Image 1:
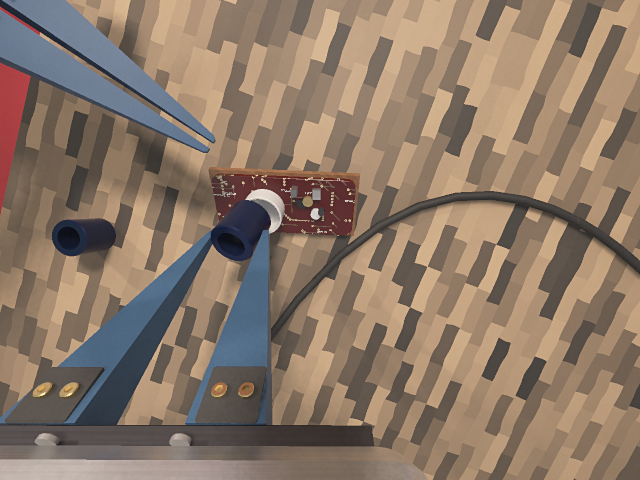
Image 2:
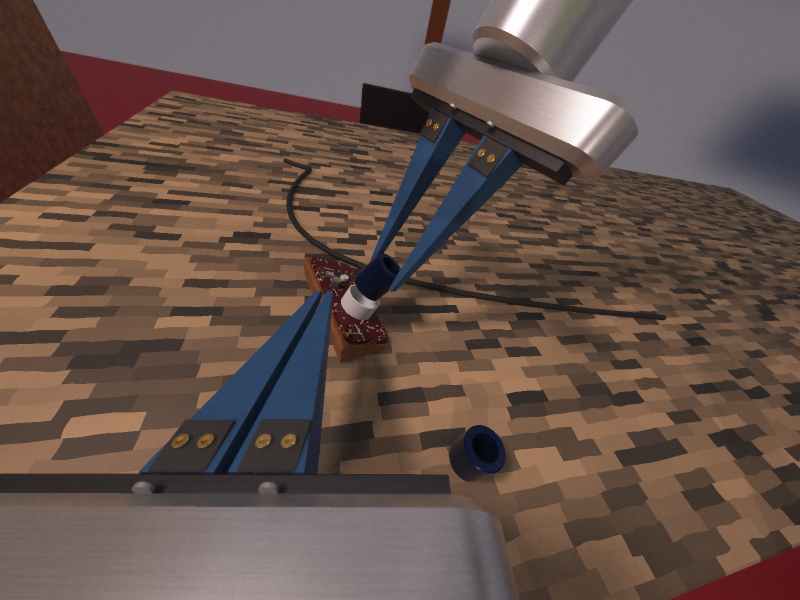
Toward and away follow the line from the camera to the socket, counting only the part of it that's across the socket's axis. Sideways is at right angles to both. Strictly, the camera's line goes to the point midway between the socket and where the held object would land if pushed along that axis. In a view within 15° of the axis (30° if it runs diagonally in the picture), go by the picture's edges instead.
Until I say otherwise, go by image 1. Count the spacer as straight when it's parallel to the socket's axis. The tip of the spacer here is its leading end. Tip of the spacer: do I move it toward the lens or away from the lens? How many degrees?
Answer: Away from the lens, 10°
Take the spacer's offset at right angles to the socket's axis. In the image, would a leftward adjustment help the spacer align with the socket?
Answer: No
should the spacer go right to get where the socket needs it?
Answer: yes
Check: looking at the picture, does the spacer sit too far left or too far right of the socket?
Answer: Too far left
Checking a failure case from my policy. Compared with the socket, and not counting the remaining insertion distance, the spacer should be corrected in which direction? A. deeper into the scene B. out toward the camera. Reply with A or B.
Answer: A
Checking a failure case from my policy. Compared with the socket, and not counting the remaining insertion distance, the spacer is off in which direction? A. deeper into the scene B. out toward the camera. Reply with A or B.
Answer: B
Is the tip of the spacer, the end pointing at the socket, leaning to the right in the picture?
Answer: Yes
